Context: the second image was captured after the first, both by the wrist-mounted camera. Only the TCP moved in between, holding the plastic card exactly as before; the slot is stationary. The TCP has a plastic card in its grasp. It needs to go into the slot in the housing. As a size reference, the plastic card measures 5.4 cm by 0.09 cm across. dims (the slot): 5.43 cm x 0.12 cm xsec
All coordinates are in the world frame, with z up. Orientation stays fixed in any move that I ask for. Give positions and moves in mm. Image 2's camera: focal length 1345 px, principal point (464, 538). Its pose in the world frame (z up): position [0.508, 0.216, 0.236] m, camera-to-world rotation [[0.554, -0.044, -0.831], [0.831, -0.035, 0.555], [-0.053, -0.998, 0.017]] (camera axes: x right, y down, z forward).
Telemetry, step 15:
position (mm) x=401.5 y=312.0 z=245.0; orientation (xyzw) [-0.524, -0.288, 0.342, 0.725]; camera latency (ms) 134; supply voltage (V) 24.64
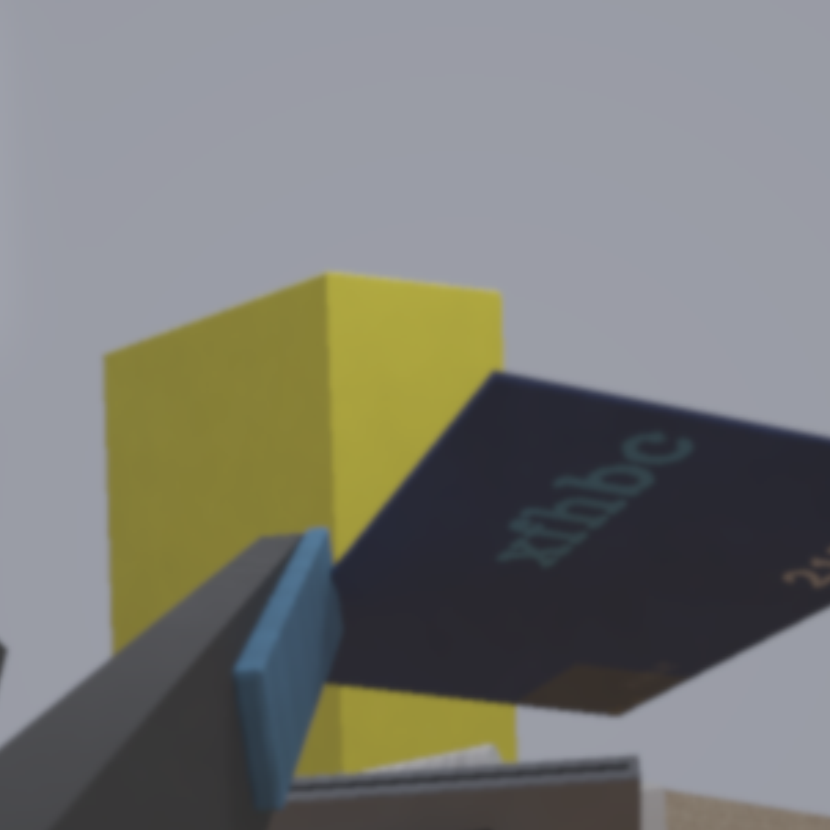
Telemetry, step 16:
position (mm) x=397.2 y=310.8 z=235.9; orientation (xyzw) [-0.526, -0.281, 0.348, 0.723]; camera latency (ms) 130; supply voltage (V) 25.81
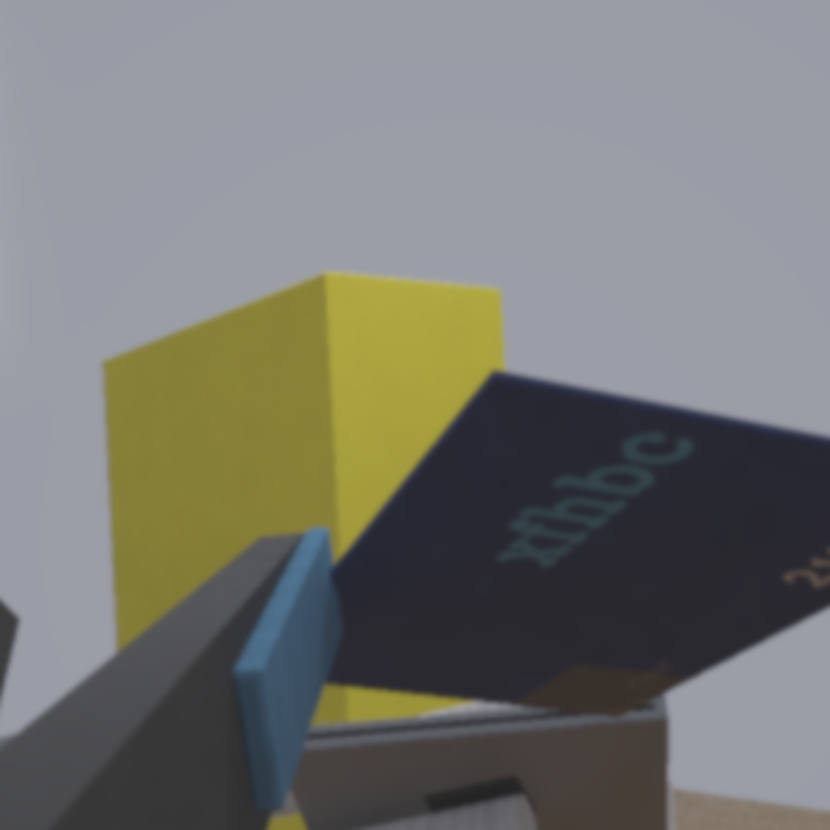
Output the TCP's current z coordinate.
235.9
